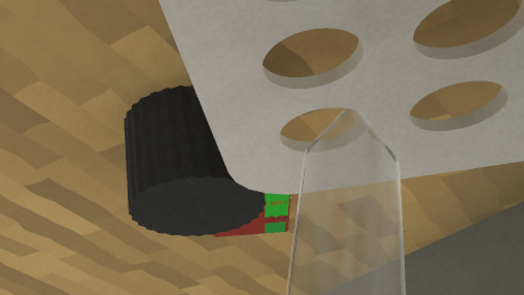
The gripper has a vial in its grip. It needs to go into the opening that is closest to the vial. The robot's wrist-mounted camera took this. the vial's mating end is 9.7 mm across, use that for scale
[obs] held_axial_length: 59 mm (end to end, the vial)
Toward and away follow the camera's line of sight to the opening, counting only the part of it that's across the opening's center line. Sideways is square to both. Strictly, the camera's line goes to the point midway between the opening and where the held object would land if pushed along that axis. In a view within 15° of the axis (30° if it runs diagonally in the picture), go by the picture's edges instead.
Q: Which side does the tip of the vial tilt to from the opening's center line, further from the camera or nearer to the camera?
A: further
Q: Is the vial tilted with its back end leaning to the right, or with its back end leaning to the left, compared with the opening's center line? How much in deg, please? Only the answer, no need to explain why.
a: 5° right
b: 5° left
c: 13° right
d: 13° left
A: d
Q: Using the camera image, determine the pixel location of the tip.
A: (352, 115)
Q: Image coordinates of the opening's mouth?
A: (311, 60)
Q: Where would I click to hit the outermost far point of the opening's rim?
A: (321, 85)
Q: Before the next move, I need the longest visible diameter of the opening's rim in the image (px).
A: 103
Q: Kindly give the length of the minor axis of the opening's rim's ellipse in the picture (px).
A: 57
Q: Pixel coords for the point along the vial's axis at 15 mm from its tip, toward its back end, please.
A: (348, 208)
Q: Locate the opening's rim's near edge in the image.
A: (301, 31)
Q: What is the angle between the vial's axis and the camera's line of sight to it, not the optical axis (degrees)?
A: 39
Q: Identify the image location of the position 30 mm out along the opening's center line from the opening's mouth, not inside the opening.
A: (387, 291)
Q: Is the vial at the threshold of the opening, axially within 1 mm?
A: no
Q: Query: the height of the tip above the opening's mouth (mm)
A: 9.3
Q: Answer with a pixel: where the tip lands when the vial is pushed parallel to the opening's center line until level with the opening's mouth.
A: (331, 57)
